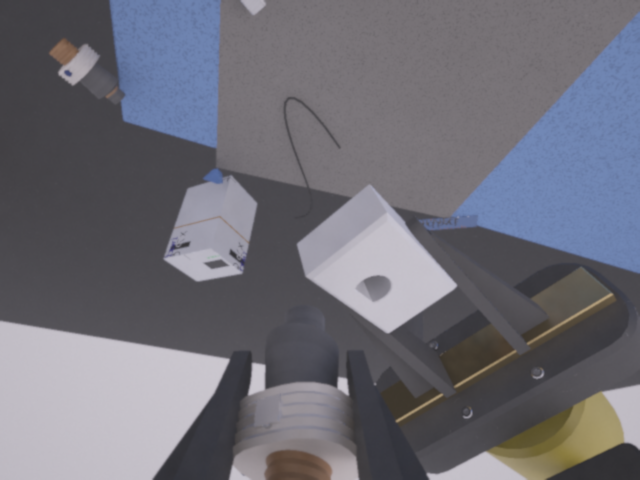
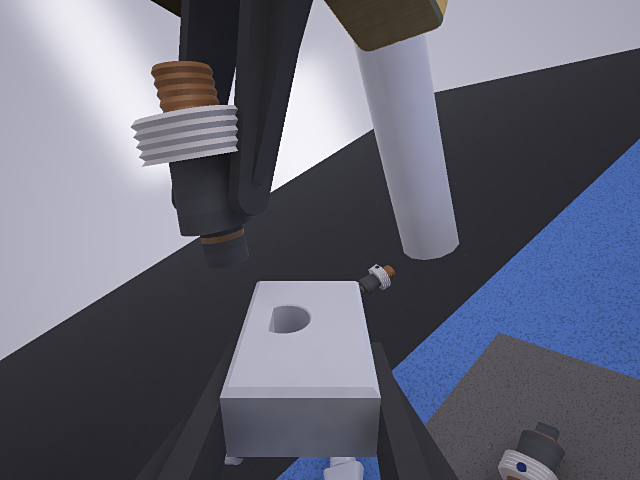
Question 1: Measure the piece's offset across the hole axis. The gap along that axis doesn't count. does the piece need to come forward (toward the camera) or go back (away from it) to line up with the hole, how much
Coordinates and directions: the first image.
back, 8 mm

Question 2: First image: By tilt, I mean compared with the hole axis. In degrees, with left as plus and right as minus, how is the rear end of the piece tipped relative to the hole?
+11°

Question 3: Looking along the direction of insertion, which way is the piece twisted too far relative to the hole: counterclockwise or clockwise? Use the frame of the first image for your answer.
clockwise

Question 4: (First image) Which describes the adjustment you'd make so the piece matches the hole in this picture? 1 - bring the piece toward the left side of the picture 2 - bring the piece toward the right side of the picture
2

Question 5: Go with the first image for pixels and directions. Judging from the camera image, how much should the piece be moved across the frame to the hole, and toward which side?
24 mm toward the right

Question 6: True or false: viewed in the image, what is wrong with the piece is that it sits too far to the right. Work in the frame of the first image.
False
